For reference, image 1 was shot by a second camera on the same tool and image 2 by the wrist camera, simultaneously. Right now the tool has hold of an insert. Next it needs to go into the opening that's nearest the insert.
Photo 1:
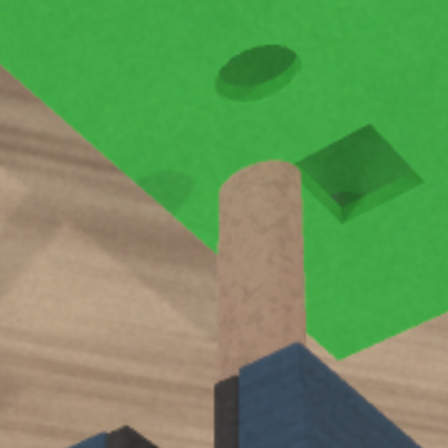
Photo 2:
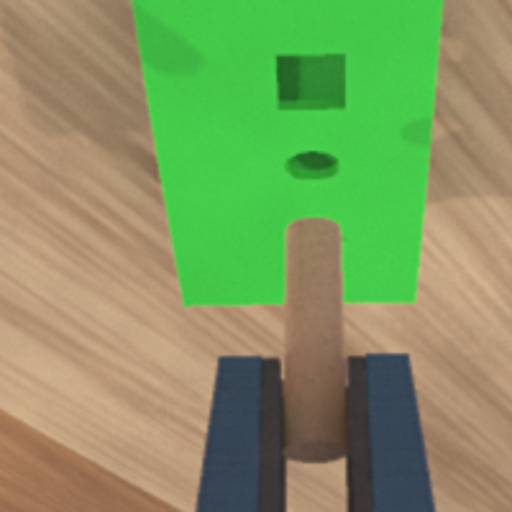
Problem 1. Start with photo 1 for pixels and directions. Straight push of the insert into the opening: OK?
Yes. It's lined up and straight, so push it straight in.

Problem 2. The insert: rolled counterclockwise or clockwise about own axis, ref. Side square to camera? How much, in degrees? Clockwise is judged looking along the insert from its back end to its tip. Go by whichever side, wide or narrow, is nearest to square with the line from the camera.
Counterclockwise, 36 degrees
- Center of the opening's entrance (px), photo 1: (257, 75)
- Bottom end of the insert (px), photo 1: (259, 187)
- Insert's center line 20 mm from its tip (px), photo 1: (261, 349)
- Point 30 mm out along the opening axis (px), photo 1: (260, 300)
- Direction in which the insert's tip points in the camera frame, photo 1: [-0.01, -0.80, 0.60]
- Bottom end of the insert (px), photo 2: (313, 230)
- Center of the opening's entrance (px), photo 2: (312, 166)
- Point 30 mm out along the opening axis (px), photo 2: (314, 298)
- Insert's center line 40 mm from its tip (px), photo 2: (315, 441)
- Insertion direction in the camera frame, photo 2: [-0.01, -0.80, 0.60]
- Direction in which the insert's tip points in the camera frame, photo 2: [-0.01, -0.80, 0.60]
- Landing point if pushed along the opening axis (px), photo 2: (312, 165)
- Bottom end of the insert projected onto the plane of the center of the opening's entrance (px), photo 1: (258, 76)
